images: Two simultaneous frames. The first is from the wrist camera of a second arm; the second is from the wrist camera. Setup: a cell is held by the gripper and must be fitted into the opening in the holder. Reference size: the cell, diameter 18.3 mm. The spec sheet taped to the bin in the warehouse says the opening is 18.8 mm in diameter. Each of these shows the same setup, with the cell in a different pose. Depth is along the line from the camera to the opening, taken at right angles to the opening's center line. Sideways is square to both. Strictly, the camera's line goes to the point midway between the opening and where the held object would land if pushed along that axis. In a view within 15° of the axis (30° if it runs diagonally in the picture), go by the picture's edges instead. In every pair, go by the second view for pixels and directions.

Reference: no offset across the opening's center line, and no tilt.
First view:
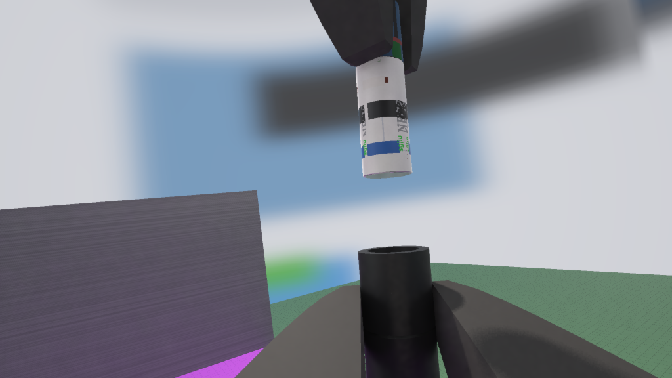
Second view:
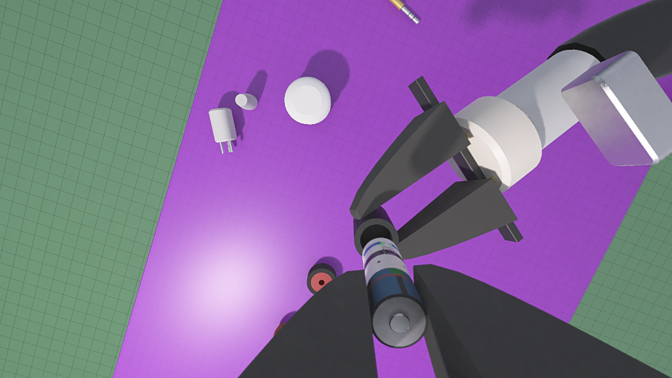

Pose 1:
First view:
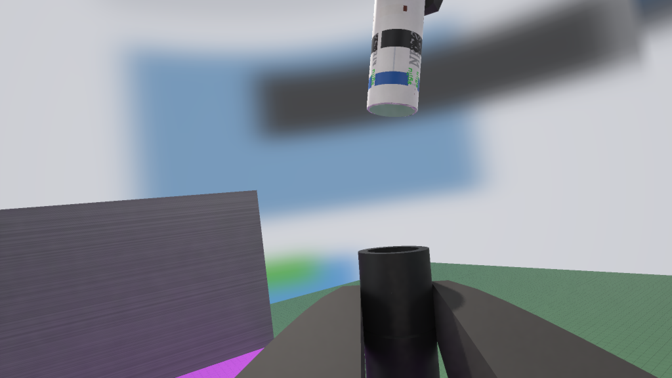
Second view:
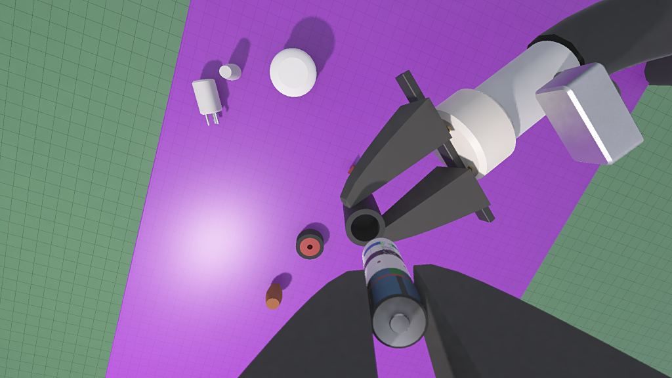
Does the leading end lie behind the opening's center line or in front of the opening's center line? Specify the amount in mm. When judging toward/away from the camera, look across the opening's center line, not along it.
4 mm in front

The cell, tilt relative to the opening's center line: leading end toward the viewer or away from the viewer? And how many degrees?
8° away
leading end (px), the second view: x=380, y=255
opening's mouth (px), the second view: x=365, y=228
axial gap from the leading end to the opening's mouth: 50 mm

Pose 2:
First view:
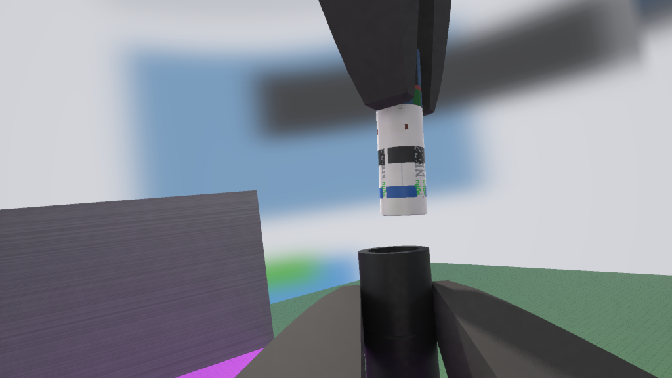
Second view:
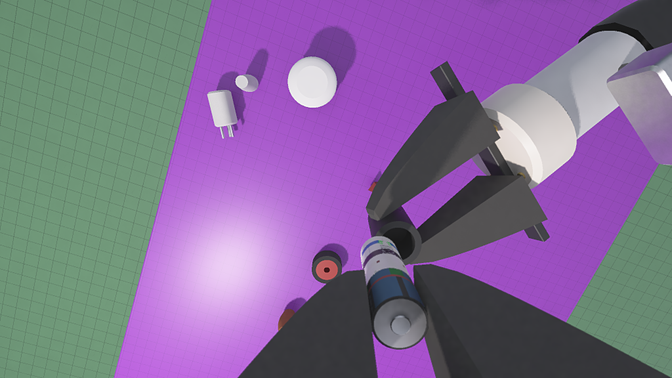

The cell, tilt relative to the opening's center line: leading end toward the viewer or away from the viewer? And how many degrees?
2° away
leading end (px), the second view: x=378, y=253
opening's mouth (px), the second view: x=397, y=244
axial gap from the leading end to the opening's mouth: 12 mm

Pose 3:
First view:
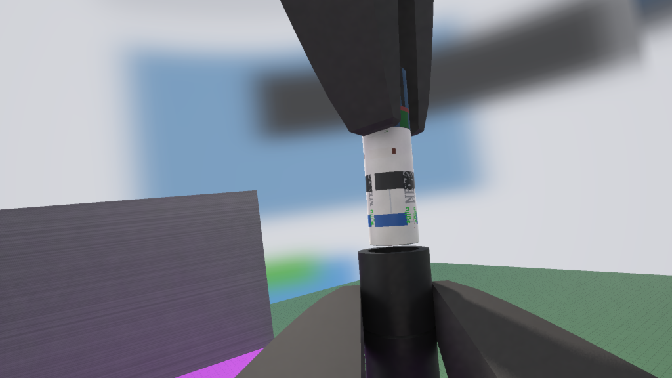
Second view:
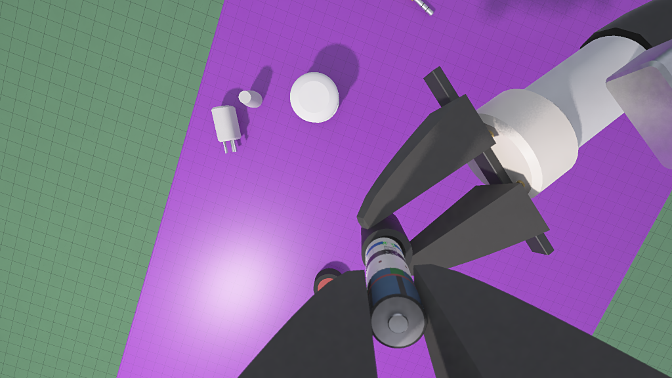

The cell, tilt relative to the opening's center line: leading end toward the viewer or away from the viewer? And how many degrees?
0°
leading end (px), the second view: x=383, y=255
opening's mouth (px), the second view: x=386, y=253
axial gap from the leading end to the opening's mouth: 2 mm

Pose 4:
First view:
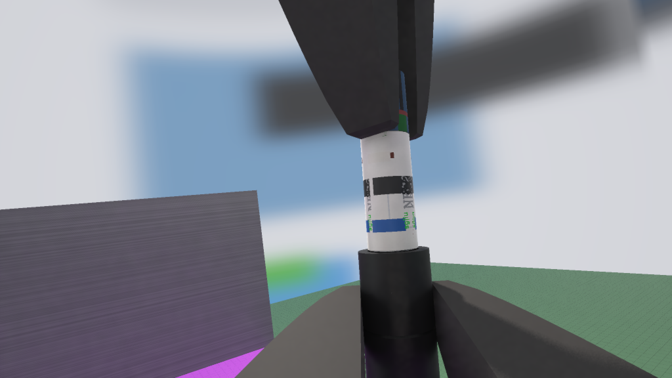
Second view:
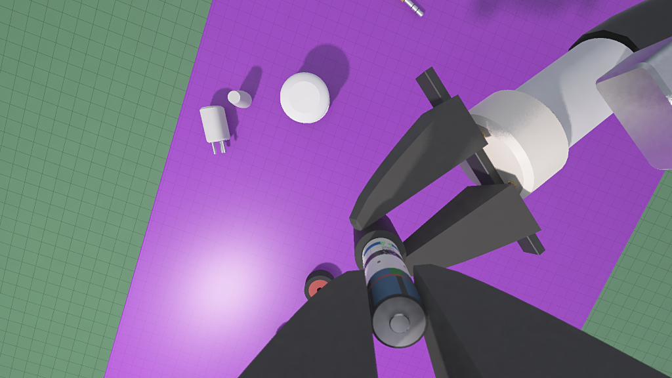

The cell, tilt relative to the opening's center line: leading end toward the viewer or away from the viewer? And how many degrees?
0°
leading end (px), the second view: x=380, y=255
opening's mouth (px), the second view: x=380, y=255
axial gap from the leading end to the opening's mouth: 0 mm

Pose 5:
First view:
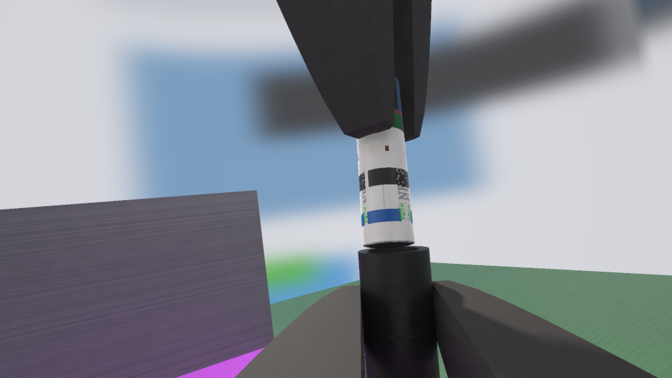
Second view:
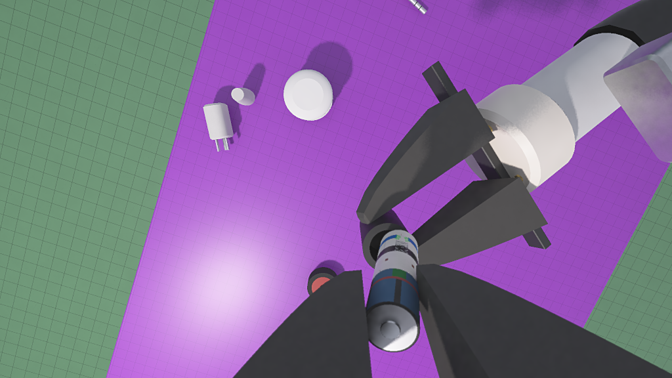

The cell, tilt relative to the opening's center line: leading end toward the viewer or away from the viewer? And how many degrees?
2° toward
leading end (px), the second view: x=399, y=247
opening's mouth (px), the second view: x=388, y=248
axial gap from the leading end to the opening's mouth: 2 mm
